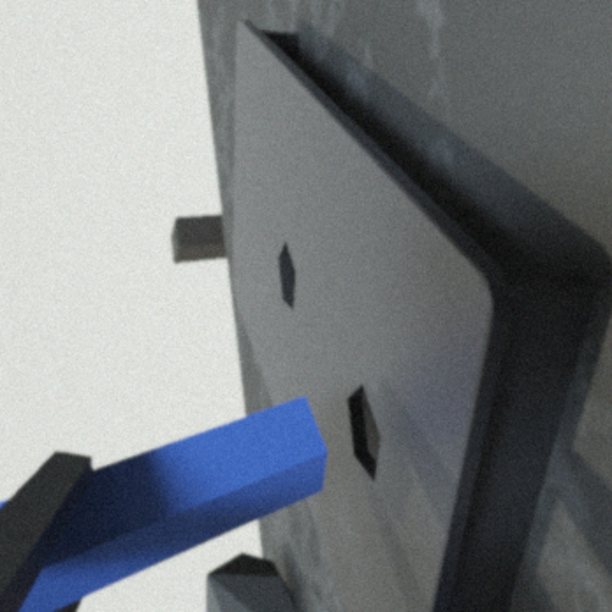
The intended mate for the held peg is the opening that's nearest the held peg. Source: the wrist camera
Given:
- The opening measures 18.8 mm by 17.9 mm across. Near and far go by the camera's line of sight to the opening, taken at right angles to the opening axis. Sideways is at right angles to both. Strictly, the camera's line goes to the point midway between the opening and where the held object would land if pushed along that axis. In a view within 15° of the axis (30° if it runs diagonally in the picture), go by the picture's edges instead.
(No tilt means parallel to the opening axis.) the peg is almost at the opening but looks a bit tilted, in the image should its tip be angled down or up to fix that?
its tip should be angled down.

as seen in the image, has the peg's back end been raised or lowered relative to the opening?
it's been lowered.

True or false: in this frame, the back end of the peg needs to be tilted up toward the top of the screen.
True

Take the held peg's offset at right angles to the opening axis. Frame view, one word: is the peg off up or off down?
up

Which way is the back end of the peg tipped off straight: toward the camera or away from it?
The back end is tipped toward the camera.

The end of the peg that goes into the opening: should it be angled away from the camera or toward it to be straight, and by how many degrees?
Toward the camera, 3°
